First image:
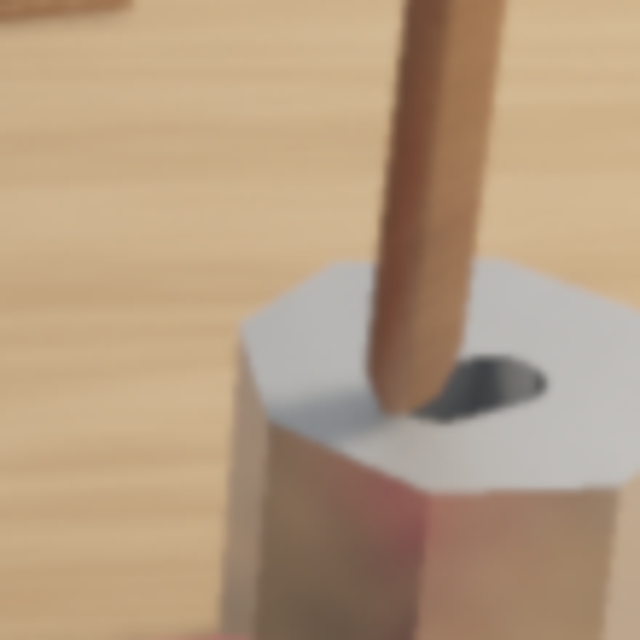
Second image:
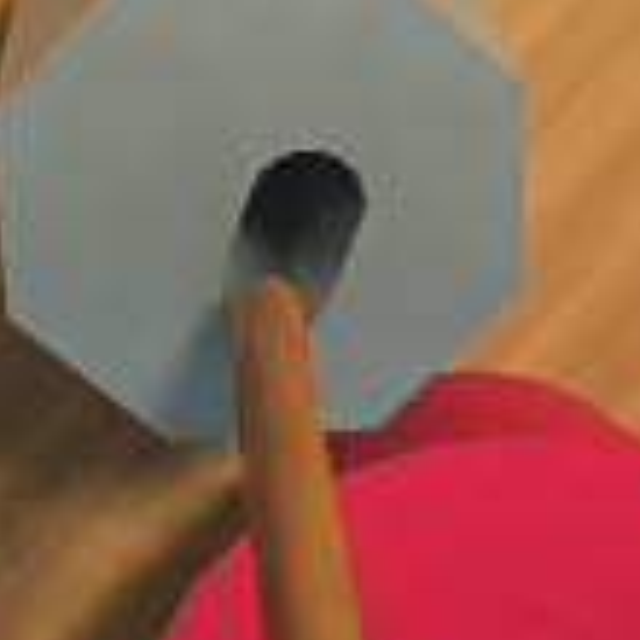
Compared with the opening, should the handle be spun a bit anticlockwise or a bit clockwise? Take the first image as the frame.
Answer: clockwise

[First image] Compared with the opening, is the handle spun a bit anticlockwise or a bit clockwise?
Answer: anticlockwise

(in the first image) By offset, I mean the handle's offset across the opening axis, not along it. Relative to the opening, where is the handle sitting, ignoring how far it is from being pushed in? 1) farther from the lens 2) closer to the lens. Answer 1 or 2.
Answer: 2

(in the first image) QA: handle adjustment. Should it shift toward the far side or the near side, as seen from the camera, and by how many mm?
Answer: Far side, 4 mm

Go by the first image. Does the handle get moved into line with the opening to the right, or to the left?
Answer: right
